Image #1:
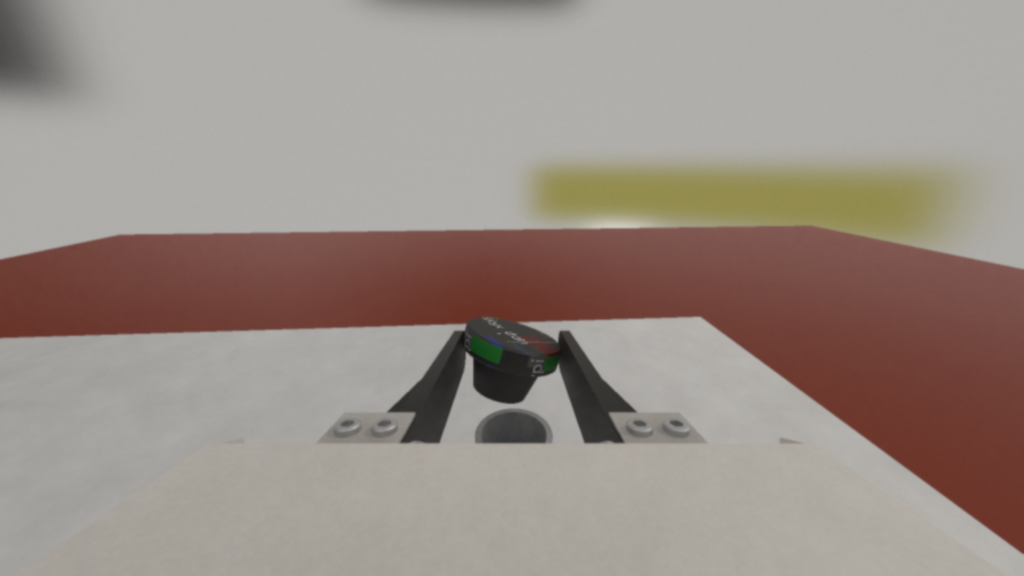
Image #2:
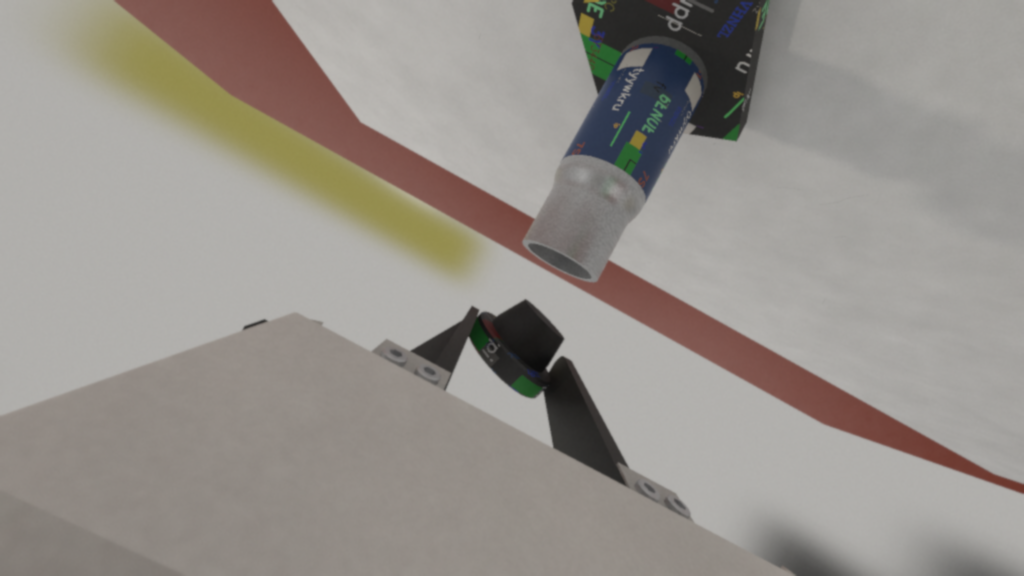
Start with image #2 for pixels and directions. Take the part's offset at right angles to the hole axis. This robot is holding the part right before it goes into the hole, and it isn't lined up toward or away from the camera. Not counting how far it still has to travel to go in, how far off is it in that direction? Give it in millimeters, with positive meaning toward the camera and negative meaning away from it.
-1.3 mm

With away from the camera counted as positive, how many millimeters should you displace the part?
-1.3 mm

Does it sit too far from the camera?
Yes.

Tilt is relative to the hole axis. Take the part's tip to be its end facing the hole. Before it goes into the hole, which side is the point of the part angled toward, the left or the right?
It's angled toward the right.

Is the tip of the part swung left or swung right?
It's swung right.

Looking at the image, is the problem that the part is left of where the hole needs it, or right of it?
It's right of it.

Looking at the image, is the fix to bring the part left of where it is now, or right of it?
The fix is to bring it left.

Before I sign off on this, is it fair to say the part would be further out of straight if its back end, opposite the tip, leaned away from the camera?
Yes

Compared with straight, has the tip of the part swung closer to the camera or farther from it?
closer
